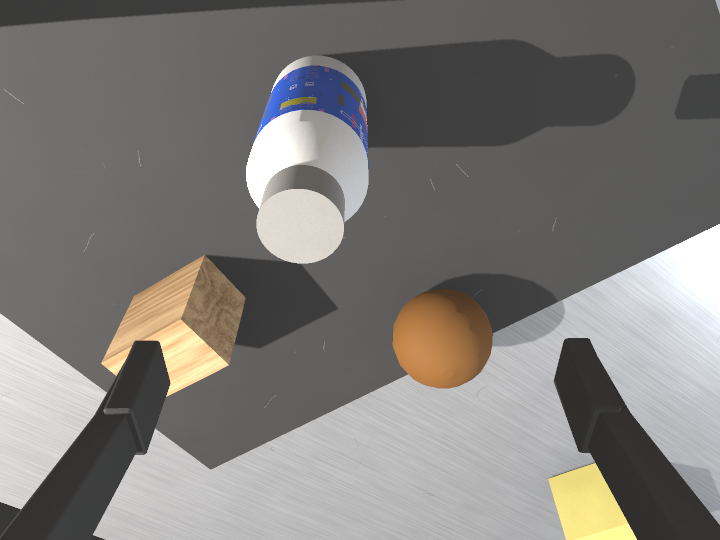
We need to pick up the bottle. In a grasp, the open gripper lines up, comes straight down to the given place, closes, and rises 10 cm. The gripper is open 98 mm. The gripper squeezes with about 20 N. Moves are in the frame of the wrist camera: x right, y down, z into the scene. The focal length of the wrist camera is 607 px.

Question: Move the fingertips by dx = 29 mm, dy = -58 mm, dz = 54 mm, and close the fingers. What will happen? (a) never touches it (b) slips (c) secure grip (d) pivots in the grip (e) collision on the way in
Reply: e

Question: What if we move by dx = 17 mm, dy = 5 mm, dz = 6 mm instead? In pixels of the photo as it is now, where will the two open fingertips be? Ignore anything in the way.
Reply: (237, 376) and (614, 374)

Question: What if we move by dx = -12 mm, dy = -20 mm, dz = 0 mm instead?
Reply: (116, 280) and (508, 278)
